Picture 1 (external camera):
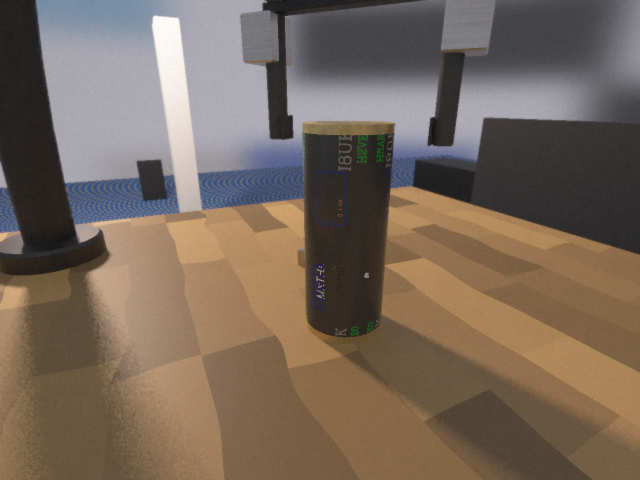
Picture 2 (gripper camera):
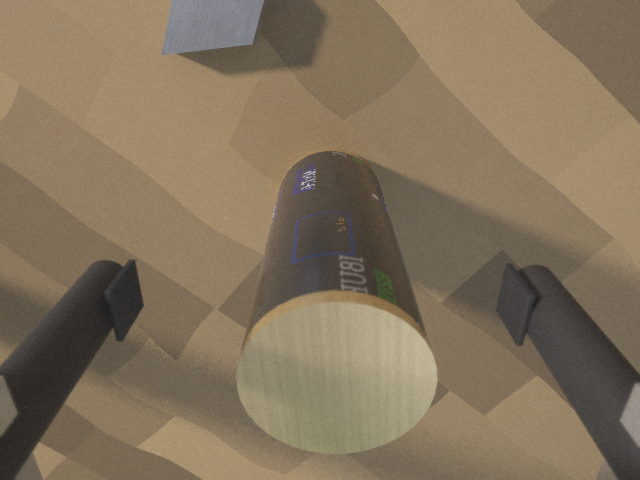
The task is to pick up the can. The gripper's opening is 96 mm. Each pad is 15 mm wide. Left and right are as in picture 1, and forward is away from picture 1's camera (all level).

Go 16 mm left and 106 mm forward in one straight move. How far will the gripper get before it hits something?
All the way
